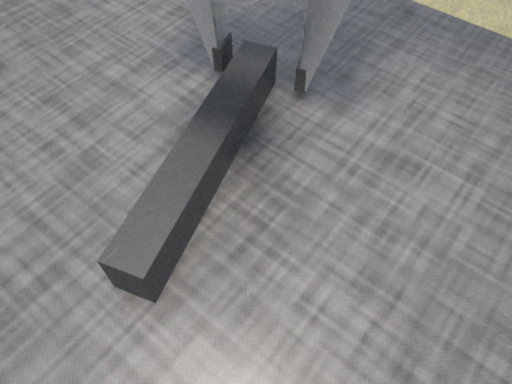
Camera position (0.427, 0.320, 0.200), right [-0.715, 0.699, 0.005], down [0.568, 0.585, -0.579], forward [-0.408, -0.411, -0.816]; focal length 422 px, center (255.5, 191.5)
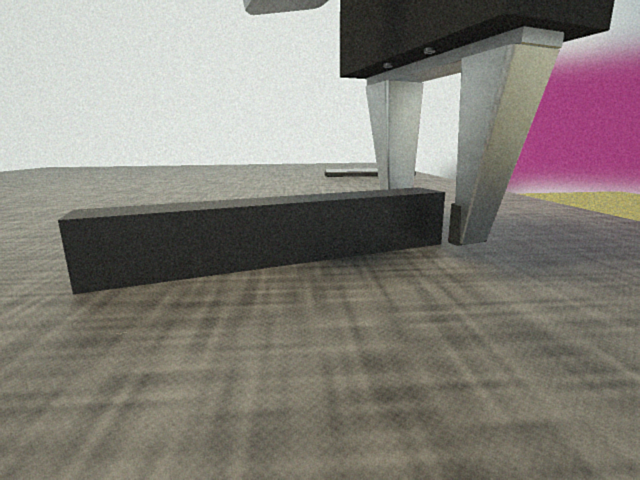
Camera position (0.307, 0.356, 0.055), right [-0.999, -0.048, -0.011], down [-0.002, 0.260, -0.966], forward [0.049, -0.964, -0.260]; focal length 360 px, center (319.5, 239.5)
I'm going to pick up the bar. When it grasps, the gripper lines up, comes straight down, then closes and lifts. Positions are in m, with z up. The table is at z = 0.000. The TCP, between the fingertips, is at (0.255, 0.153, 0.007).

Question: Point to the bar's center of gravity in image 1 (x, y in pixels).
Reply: (206, 151)
